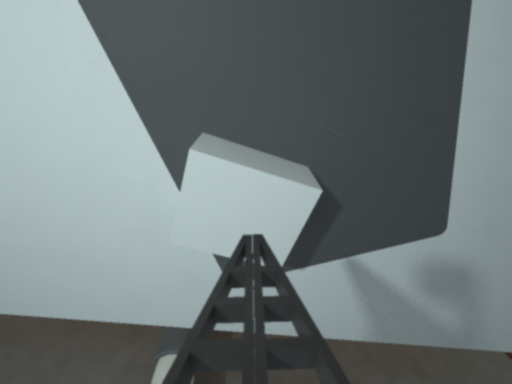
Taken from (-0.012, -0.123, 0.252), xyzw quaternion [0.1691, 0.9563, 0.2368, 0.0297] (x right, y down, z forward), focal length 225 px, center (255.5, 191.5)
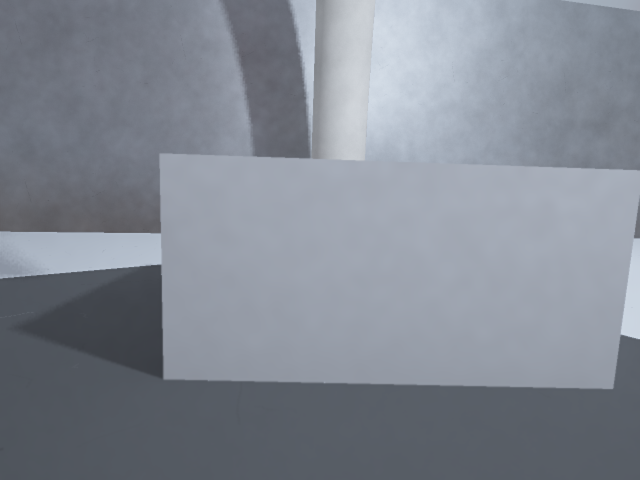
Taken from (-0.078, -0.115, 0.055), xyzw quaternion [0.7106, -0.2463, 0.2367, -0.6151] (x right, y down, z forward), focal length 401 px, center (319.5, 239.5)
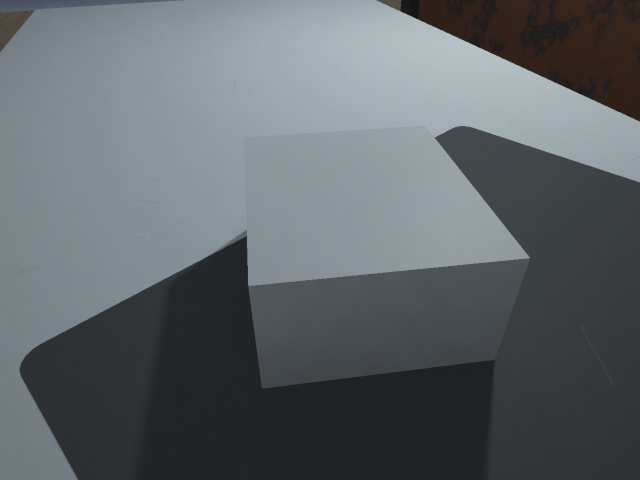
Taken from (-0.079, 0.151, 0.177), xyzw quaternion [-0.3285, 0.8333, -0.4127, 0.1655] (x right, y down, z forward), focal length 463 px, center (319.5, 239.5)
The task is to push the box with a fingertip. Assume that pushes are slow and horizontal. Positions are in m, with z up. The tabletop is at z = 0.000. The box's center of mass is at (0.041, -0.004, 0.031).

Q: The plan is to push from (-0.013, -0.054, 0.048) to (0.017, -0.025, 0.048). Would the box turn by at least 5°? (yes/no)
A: no
